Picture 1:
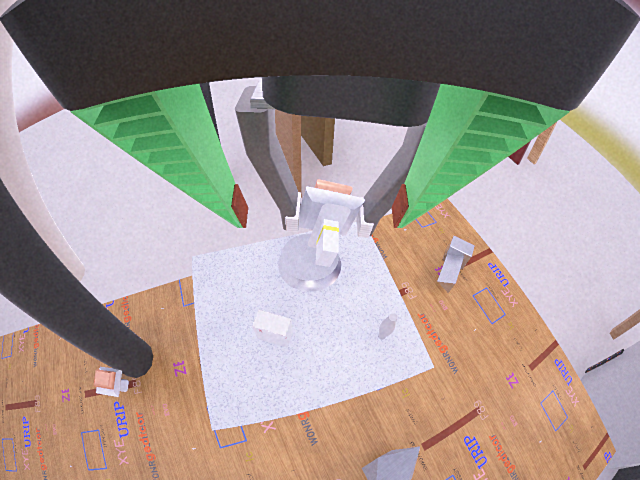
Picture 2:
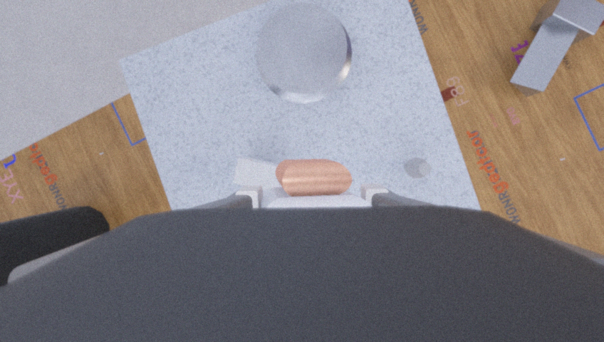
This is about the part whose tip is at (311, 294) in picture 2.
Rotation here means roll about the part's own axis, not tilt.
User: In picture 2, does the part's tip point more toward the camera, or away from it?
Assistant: away

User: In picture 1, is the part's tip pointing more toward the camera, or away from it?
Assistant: toward

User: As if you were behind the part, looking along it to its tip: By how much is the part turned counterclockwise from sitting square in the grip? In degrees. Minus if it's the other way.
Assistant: 10
